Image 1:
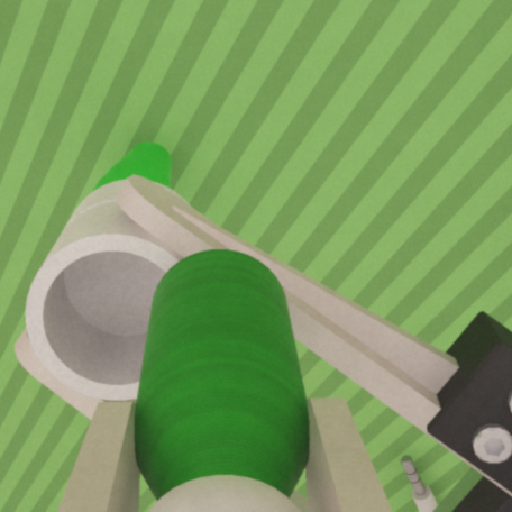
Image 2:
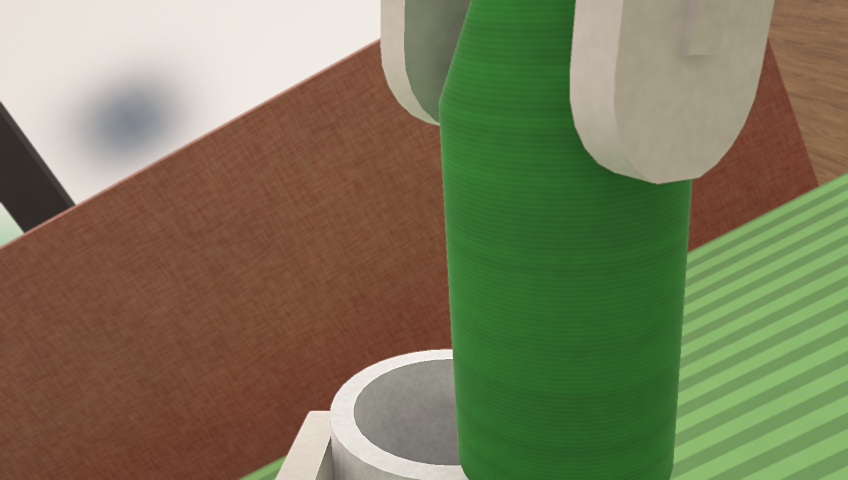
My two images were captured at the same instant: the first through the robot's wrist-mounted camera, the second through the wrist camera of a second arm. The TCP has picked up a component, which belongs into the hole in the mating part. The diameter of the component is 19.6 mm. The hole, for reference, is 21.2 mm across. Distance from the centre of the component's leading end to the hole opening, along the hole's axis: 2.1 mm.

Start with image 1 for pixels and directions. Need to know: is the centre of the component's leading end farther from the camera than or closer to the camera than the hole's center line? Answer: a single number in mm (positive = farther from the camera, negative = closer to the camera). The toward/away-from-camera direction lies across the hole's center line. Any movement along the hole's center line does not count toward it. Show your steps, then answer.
Image 1: leading end at (219, 311), hole at (114, 319)
Image 2: leading end at (563, 452), hole at (451, 406)
Let g be the gap along the axis, d the offset away from image 1's camera, and s the offset to the right in image 1
s ≈ 14.9 mm
In image 1 it looks -5.1 mm out along the axis: 0.38 g + 0.91 d - 0.14 s = -5.1
In image 2 it looks -4.3 mm out along the axis: 0.85 g - 0.24 d - 0.47 s = -4.3
Solving: g = 2.0 mm, d = -4.2 mm
Final answer: -4.2
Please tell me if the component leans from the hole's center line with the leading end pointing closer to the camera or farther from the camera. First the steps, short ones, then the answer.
If it were straight, the component would be seen about 21° from end-on
It's seen about 24° from end-on
Its tail end leans 24 - 21 = 3° farther from the camera, so its leading end points closer to the camera
Final answer: Closer
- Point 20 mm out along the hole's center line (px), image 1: (97, 379)
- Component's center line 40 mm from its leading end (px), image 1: (222, 475)
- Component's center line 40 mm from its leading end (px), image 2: (564, 8)
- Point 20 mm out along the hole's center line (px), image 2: (449, 232)
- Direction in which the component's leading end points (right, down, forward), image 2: [0.06, 0.93, 0.37]
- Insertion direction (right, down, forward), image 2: [0.02, 0.94, 0.34]
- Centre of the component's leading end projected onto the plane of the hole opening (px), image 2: (562, 471)
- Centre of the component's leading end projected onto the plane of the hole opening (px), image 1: (219, 306)
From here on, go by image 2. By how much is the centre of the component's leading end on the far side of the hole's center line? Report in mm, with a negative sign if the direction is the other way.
-10.6
